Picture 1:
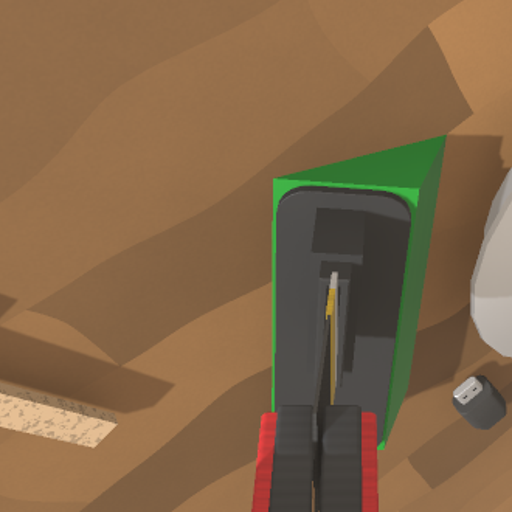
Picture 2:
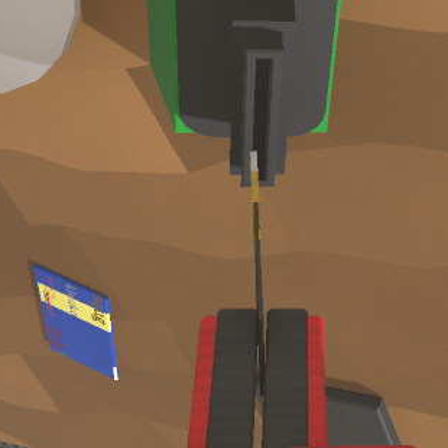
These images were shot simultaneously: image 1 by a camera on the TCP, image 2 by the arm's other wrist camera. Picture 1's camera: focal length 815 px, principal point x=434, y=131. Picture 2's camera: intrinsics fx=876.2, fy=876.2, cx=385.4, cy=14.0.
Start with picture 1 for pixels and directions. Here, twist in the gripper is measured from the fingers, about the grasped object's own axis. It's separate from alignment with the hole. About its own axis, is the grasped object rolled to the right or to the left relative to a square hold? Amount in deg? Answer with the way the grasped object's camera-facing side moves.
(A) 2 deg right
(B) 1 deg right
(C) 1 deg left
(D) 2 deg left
D

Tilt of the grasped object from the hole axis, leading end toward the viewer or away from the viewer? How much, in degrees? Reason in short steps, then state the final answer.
Leading end at x=334, y=326
20 mm back along its center line: x=322, y=418
If it were straight, that would be at x=326, y=421
The difference has a component of 2.1 px toward the viewer
At about 3.79 px/mm, that's 2.1 / 3.79 = 0.6 mm
Its back end leans asin(0.6 / 20) = 2° that way, so its leading end points away from the viewer
Final answer: 2 deg away

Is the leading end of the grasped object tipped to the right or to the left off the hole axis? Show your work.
Leading end at x=334, y=326
20 mm back along its center line: x=322, y=418
If it were straight, that would be at x=326, y=421
The difference has a component of 4.1 px to the left
At about 6.19 px/mm, that's 4.1 / 6.19 = 0.7 mm
Its back end leans asin(0.7 / 20) = 2° that way, so its leading end points to the right
Final answer: Right

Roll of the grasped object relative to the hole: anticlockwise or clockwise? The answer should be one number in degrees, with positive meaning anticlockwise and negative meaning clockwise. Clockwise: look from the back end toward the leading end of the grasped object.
+3

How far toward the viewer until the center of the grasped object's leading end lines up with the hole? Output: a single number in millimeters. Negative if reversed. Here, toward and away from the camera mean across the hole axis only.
-11.5

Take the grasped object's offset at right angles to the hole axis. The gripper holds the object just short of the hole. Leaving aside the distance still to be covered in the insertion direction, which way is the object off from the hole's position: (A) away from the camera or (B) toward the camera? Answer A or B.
B

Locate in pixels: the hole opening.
x=331, y=337

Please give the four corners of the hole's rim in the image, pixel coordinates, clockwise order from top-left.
x=327, y=286, x=340, y=287, x=333, y=382, x=322, y=382

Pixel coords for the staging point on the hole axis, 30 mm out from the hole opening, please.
x=318, y=476

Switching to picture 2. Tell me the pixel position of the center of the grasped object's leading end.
x=254, y=205

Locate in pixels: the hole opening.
x=260, y=124

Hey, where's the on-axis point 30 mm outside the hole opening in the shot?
x=262, y=279

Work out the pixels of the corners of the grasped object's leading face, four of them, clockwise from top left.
x=250, y=152, x=256, y=151, x=258, y=252, x=253, y=252

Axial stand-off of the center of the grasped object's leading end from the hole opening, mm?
7.3 mm

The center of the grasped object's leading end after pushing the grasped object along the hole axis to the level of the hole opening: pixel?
x=254, y=171

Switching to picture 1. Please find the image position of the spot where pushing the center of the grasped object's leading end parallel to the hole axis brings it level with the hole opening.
x=337, y=296
